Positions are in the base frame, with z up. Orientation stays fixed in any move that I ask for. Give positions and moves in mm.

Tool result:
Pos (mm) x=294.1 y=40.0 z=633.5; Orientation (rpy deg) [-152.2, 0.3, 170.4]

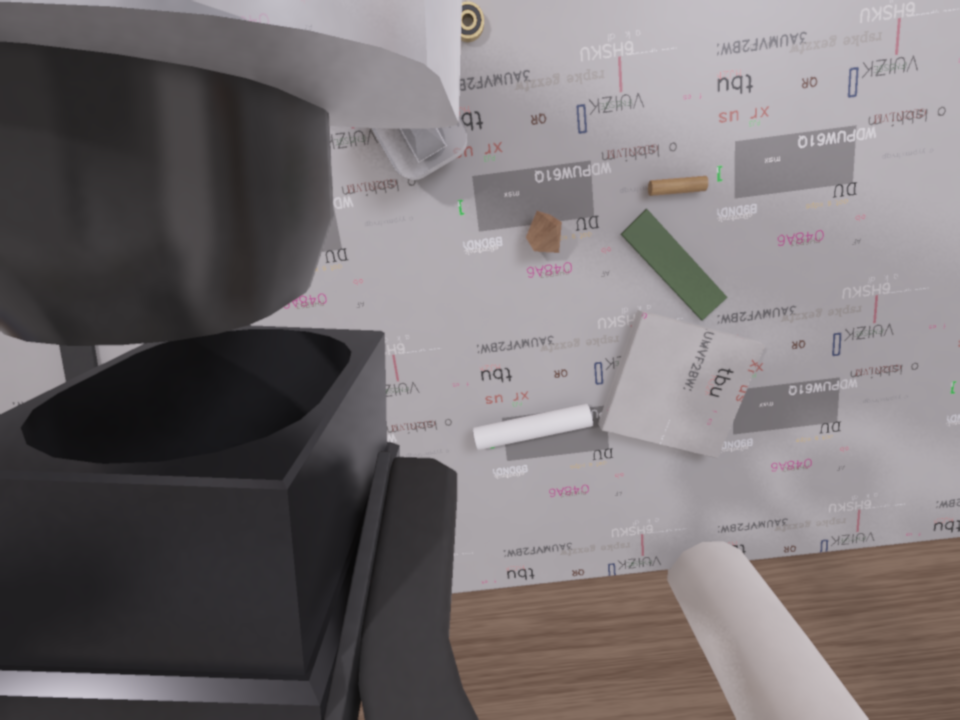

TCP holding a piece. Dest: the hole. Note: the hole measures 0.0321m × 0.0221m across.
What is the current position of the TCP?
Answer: x=294.1 y=40.0 z=633.5
